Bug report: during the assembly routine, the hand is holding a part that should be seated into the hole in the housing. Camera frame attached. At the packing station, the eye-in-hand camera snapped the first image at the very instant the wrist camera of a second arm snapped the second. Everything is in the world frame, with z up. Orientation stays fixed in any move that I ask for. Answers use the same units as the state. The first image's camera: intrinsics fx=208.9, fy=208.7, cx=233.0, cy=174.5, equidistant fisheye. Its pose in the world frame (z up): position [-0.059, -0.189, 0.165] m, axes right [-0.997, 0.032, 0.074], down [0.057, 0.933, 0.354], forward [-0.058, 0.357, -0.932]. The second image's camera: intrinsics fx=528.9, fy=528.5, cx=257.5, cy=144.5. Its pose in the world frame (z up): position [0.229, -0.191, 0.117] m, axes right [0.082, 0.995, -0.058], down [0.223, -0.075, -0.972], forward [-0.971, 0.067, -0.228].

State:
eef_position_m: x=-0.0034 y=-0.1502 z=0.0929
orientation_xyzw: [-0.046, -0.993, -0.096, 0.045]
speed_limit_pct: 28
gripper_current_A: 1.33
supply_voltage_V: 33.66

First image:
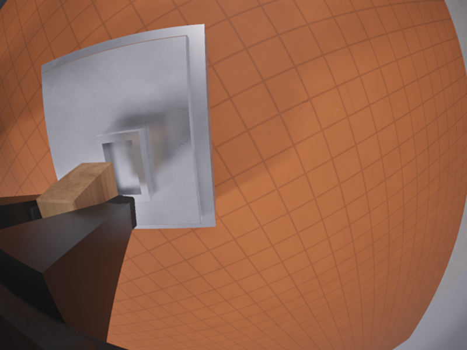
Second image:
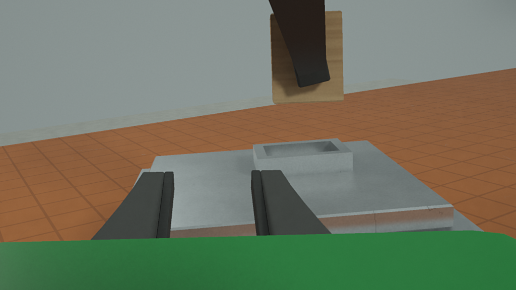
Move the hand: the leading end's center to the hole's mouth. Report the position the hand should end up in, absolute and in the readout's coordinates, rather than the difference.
x=-0.0055 y=-0.1537 z=0.0716
